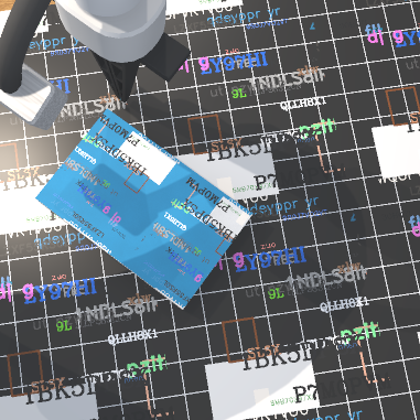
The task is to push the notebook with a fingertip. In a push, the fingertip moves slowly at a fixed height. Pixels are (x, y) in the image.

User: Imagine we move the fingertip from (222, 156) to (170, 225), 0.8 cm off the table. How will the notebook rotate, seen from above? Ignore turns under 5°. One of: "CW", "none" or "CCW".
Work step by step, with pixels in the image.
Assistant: In the image, it goes mostly down.
The center of mass is at (143, 207).
The push's line passes right of the center of mass.
Pushing down, right of the center of mass, turns it clockwise.
Answer: CW
